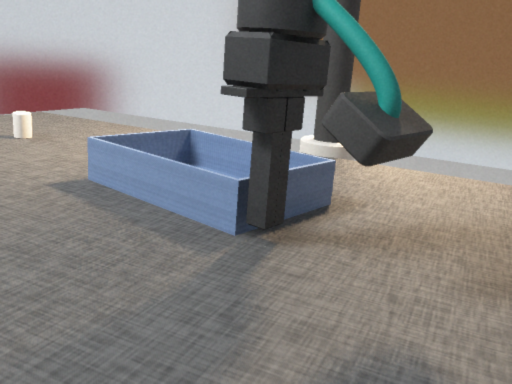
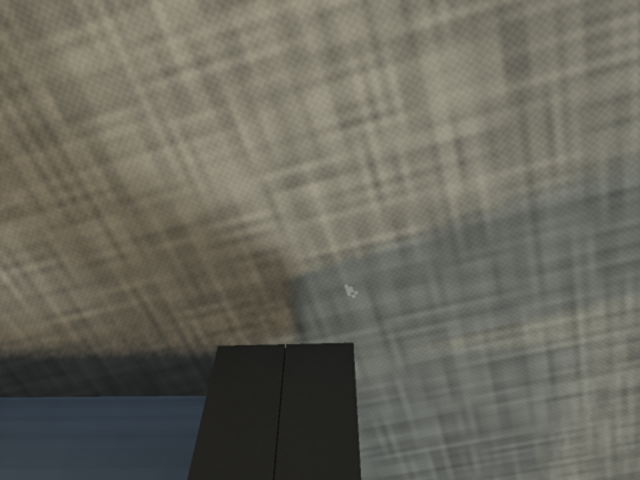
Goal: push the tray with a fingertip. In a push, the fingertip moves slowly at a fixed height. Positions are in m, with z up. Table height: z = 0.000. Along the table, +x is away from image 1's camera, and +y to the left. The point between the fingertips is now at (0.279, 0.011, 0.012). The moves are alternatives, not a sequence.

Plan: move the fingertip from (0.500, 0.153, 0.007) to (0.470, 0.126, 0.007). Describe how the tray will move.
It slides along with almost no turn.

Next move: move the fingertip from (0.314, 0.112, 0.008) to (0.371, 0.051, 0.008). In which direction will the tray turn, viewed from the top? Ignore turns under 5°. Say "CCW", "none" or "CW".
CCW

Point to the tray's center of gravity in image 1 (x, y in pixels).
(207, 178)

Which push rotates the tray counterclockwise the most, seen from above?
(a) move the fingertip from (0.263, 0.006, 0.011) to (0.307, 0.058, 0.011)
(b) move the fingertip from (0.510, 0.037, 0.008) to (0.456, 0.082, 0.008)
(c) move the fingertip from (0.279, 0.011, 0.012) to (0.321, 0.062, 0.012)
(b)

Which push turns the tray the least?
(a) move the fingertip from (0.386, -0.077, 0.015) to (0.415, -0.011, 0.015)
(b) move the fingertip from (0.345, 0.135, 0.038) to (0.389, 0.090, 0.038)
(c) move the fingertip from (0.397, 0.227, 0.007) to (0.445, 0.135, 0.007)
(b)

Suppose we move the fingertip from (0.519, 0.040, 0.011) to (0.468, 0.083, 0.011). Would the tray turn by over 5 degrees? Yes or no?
Yes

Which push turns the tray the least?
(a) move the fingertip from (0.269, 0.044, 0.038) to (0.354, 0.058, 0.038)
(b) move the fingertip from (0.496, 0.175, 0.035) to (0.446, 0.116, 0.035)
(b)

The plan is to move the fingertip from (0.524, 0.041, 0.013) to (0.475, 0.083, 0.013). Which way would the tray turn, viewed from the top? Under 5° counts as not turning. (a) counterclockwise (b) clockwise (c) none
a
